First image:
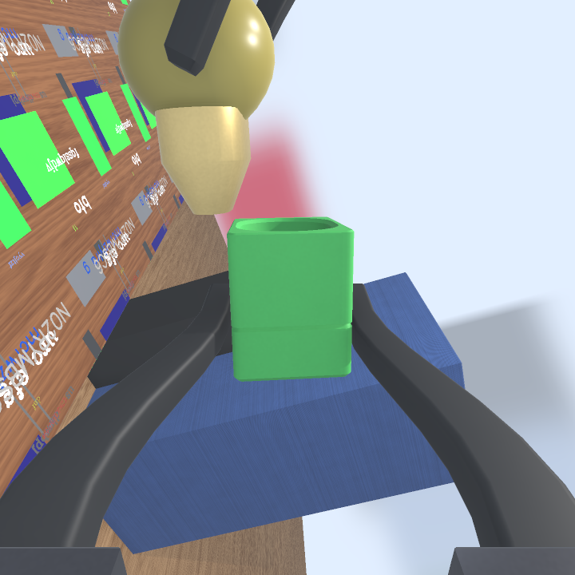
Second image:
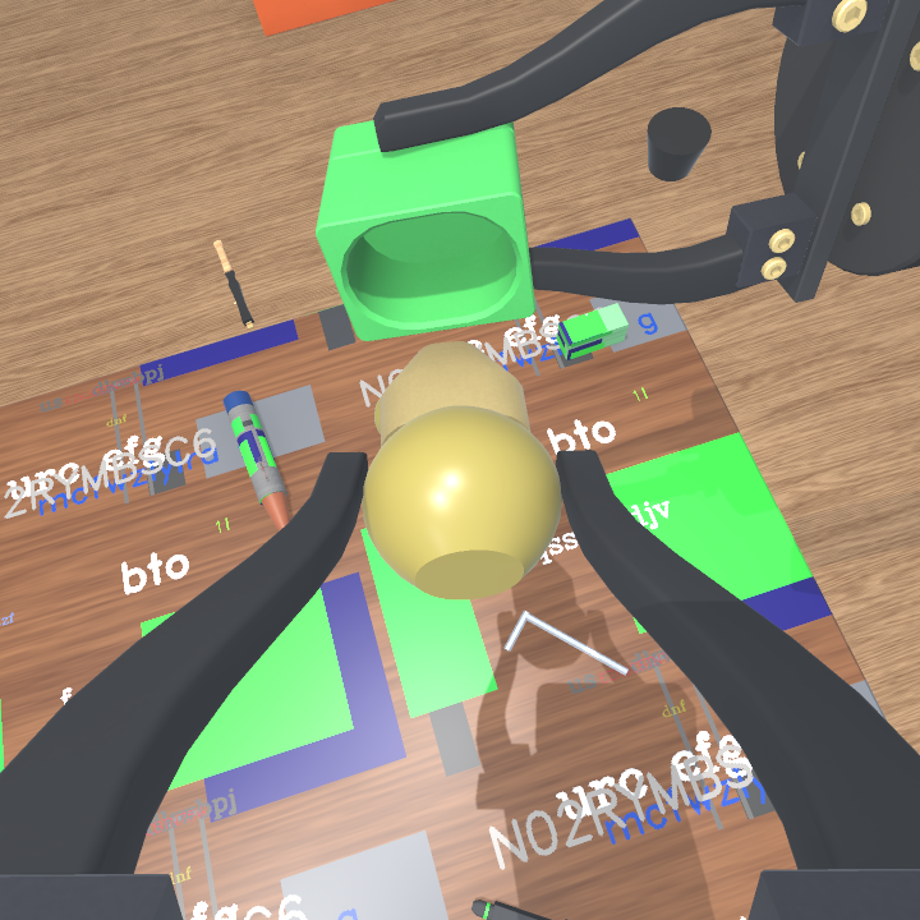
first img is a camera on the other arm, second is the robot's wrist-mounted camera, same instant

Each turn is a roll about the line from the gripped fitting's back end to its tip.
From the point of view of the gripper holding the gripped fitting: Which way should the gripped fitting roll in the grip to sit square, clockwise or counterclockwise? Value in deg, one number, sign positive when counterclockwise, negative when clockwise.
-2
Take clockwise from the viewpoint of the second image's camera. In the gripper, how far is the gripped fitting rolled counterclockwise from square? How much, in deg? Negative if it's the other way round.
2
